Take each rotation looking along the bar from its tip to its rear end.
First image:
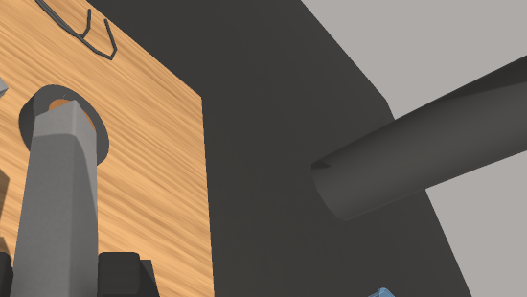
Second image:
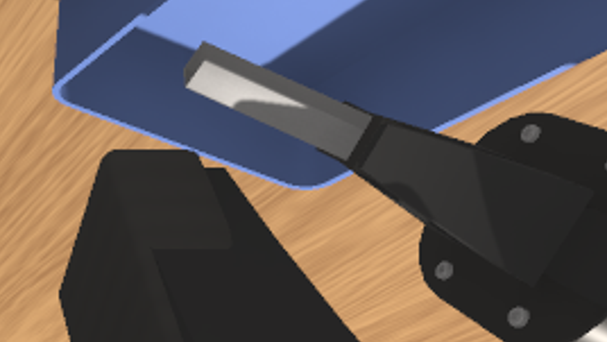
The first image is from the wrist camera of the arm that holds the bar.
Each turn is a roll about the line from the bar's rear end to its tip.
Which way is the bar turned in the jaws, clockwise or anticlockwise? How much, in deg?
Clockwise, 25°
